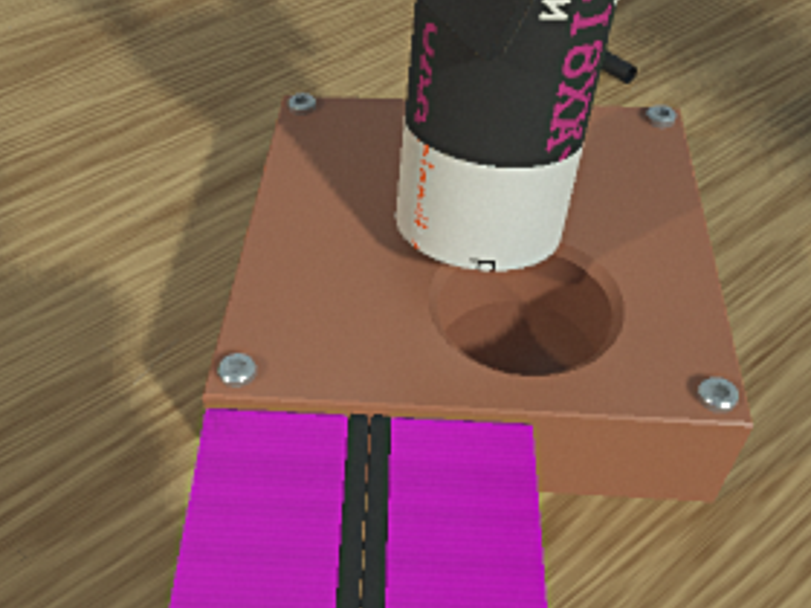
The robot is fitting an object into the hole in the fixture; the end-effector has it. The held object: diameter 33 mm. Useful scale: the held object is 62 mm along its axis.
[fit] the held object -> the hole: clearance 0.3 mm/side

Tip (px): (478,224)
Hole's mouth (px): (525,300)
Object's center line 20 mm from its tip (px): (493,131)
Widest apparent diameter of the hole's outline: 176 px
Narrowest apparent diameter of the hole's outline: 124 px
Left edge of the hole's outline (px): (439,291)
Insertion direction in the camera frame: [0.01, 0.63, 0.77]
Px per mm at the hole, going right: 5.3
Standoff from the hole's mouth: 5 mm
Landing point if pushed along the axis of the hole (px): (476,243)
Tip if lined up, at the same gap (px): (528,282)
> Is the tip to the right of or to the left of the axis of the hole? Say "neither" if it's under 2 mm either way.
Left
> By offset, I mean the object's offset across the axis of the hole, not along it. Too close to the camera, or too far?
Too far.
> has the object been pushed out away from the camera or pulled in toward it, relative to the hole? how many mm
pushed out away from the camera, 15 mm
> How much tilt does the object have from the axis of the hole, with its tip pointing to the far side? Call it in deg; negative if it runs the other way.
-9.9
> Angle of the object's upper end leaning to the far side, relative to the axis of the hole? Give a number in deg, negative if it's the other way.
9.9
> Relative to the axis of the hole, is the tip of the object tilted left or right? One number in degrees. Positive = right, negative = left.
-3.4
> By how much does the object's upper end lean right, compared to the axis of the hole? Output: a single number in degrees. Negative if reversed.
3.4
